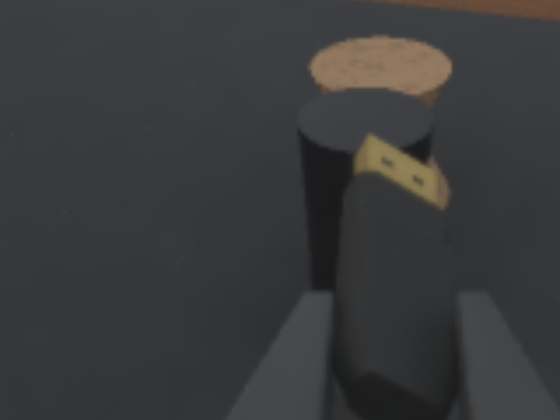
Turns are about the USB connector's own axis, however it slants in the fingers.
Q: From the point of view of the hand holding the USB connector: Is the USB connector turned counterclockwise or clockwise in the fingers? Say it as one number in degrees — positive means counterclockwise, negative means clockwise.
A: -30
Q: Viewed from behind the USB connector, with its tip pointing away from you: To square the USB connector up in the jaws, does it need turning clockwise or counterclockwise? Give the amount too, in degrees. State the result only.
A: 30° counterclockwise
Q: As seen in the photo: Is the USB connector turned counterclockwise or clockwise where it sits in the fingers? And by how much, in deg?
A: 30° clockwise
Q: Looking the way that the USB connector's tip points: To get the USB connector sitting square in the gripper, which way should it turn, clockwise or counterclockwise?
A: Counterclockwise
